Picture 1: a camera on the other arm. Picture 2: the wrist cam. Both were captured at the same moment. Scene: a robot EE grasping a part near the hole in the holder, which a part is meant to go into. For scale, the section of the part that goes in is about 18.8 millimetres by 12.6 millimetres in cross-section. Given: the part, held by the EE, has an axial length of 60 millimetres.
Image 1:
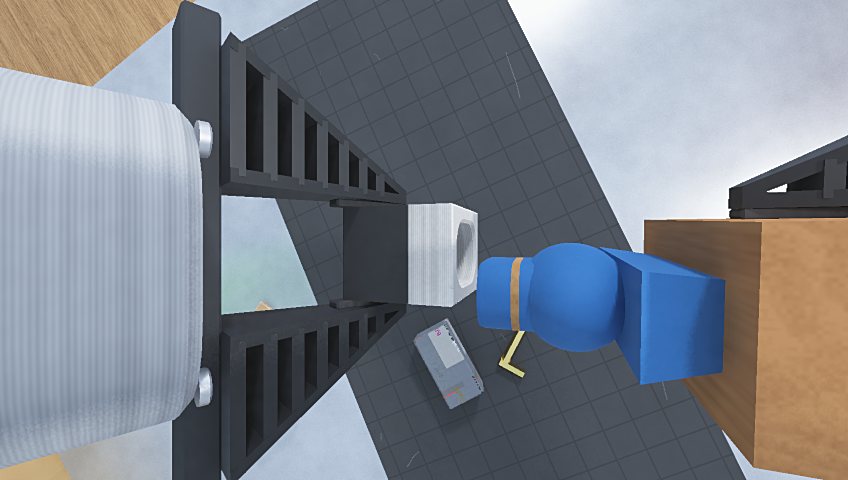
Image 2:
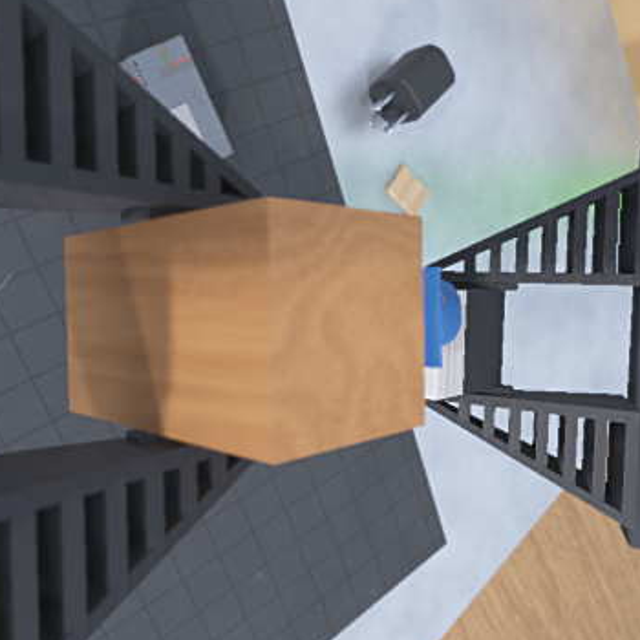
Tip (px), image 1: (484, 289)
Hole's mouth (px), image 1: (467, 252)
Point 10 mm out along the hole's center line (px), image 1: (508, 253)
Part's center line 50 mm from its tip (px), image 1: (805, 304)
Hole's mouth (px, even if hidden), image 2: (381, 339)
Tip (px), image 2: (420, 312)
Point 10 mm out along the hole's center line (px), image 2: (350, 342)
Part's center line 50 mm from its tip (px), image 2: (209, 323)
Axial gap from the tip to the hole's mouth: 6.8 mm
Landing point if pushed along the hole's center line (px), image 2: (440, 311)
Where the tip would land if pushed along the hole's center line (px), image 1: (452, 288)
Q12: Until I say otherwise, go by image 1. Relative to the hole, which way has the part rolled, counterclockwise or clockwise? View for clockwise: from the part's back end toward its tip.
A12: Counterclockwise
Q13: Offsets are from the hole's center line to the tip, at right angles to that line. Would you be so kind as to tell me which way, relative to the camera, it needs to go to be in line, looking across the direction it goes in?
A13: Away from the camera
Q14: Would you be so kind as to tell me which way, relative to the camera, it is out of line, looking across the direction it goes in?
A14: Toward the camera
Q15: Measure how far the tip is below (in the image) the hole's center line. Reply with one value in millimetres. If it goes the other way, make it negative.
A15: 8.2
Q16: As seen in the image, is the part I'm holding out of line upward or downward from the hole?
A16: downward
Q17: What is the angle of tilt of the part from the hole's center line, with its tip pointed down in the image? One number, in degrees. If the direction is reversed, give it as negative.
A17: 0
